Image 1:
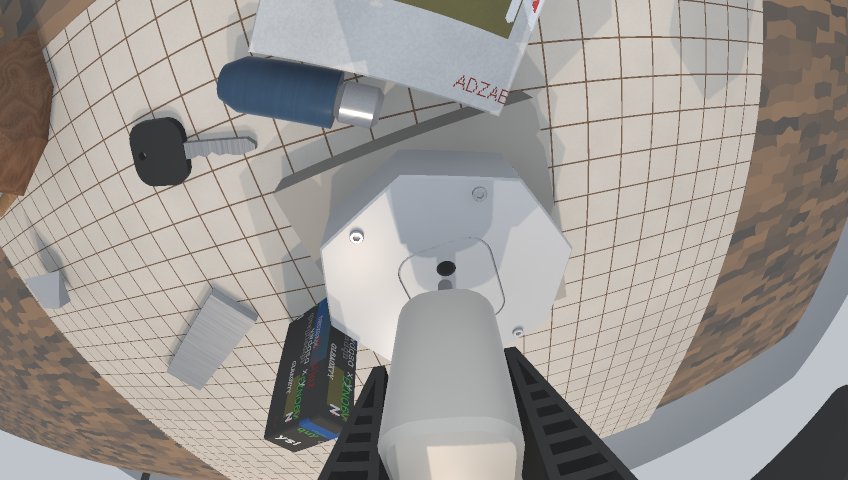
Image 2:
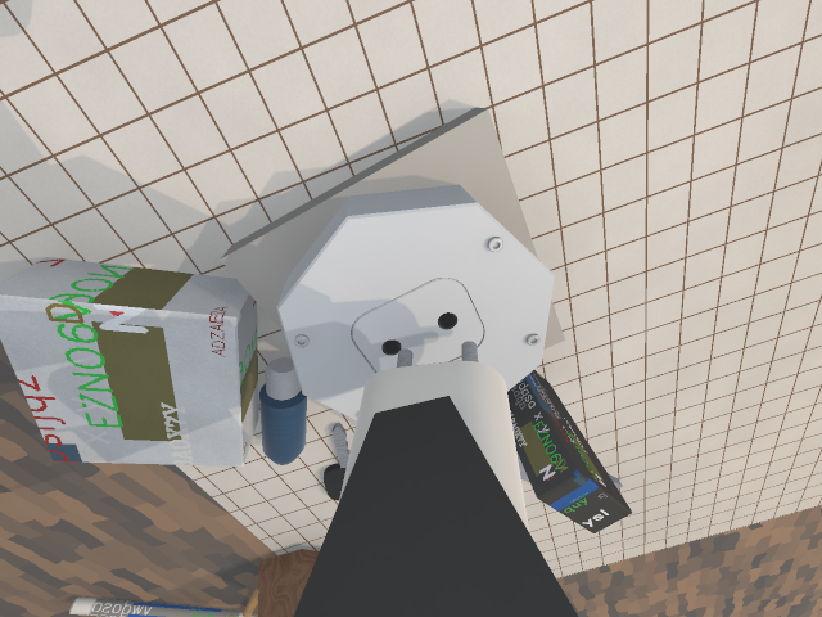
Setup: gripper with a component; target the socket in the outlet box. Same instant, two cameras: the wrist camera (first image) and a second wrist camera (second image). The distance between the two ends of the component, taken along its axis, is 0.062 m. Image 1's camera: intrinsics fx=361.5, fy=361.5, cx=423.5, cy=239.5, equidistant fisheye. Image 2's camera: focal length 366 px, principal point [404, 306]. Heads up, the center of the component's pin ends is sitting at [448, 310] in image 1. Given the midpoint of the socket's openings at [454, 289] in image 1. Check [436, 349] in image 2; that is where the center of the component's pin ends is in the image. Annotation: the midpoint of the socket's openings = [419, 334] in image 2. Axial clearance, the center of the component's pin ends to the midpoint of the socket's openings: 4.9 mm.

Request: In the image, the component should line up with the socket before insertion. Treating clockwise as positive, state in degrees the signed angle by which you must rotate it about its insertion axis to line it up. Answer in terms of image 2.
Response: -12°

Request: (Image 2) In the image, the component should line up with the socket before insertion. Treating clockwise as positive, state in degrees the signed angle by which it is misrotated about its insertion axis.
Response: +12°

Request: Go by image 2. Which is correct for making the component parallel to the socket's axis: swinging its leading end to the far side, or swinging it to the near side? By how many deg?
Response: Far side, 5°

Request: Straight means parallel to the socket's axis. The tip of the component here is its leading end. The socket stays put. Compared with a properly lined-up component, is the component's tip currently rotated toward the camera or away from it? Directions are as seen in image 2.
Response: The tip is rotated 5° toward the camera.

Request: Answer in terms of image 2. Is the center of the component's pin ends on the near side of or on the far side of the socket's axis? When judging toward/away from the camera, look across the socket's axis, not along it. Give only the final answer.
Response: Far side

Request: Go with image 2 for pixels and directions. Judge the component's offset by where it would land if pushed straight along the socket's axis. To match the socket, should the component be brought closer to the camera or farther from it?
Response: Closer

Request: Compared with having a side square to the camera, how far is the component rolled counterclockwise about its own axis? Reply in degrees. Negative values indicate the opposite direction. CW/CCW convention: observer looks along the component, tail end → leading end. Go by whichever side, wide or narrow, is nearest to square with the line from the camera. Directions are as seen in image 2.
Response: 13
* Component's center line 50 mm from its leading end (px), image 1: [453, 435]
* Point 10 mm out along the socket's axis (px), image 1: [459, 311]
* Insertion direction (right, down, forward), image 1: [-0.08, -0.55, 0.83]
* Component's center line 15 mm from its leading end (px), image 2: [435, 389]
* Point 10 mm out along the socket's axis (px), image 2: [424, 355]
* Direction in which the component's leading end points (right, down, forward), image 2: [0.09, -0.62, 0.78]
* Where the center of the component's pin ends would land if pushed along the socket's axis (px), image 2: [434, 339]
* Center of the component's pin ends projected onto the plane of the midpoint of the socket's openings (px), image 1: [446, 299]
